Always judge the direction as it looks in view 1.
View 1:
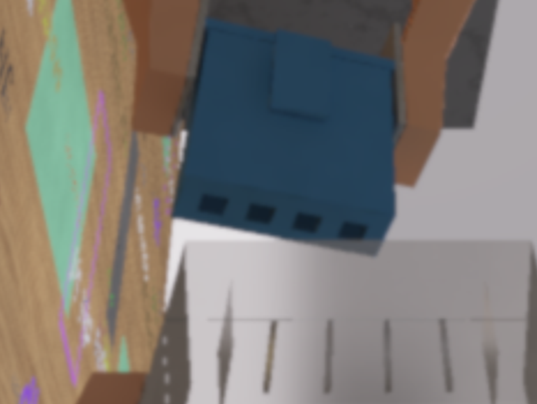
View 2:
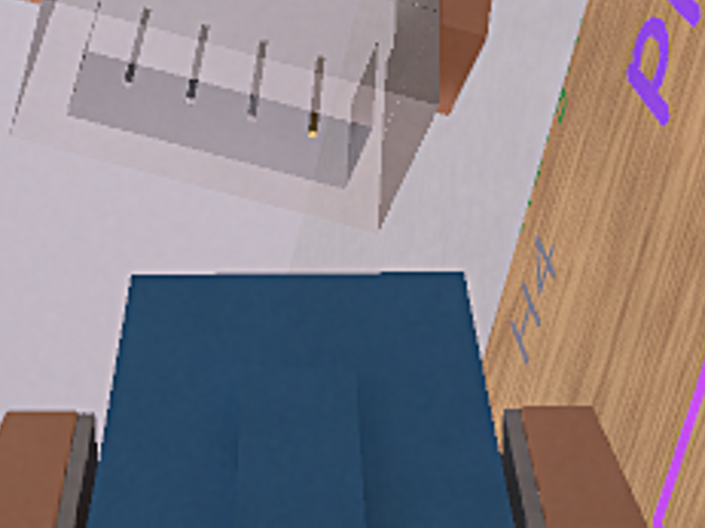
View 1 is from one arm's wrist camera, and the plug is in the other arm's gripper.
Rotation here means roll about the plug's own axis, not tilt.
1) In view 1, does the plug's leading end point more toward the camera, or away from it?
toward
